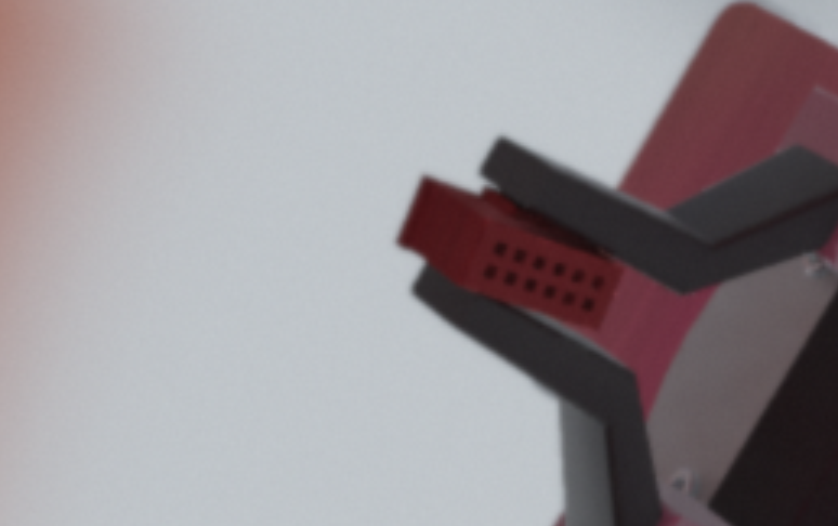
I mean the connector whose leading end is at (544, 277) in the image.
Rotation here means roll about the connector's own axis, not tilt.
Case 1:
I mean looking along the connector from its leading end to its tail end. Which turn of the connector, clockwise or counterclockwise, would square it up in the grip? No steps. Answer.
Clockwise
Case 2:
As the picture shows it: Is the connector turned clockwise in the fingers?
No
